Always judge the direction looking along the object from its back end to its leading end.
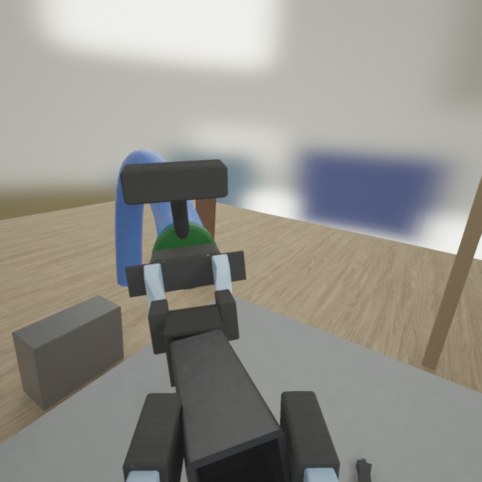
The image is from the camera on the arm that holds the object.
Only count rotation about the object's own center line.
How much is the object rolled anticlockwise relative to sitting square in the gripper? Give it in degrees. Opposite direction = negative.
+10

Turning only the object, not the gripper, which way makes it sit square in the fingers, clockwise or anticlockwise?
clockwise
